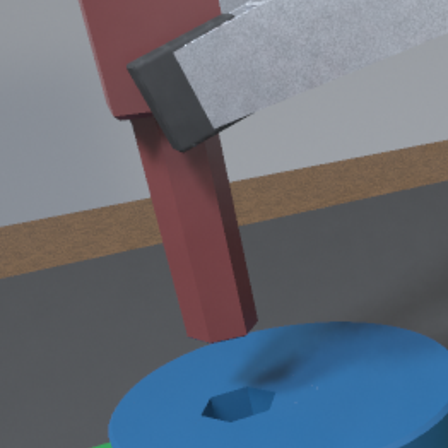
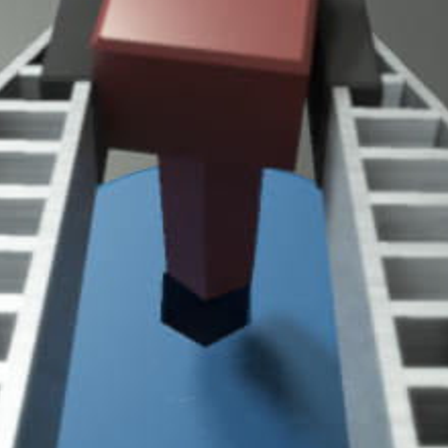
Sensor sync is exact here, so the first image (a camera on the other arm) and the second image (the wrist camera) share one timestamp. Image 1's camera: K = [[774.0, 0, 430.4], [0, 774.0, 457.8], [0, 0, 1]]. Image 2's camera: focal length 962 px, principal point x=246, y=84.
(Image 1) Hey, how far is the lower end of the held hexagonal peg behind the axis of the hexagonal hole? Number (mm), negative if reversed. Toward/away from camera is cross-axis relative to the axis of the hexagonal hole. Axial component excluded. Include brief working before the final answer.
Image 1: tip at x=223, y=330, hexagonal hole at x=239, y=403
Image 2: tip at x=212, y=255, hexagonal hole at x=206, y=297
Let g be the gap along the axis, d the offset away from image 1's camera, and s the offset to the right in image 1
s ≈ 0.5 mm
In image 1 it looks 17.8 mm out along the axis: 0.91 g + 0.42 d = 17.8
In image 2 it looks 0.9 mm across the axis (right is positive): 0.98 d - 0.22 s = 0.9
Solving: g = 19.1 mm, d = 1.0 mm
So: 1.0

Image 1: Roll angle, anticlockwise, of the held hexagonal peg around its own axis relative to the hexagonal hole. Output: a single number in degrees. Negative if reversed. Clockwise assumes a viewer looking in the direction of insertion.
-7

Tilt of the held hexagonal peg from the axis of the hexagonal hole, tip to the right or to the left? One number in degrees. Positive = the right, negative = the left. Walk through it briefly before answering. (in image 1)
Tip at x=223, y=330
50 mm back along its center line: x=169, y=102
If it were straight, that would be at x=169, y=102
The difference has a component of 0.6 px to the right
At about 5.02 px/mm, that's 0.6 / 5.02 = 0.1 mm
Its back end leans asin(0.1 / 50) = 0° that way
So: 0
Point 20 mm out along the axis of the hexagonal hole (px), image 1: x=221, y=328
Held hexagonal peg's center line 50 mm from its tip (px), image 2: x=214, y=84
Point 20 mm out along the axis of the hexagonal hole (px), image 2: x=207, y=249
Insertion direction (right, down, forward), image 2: [-0.04, 0.59, 0.80]
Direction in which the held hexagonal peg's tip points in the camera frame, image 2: [-0.03, 0.59, 0.80]
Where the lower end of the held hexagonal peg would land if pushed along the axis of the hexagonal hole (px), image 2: x=211, y=301
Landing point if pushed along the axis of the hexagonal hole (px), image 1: x=240, y=401
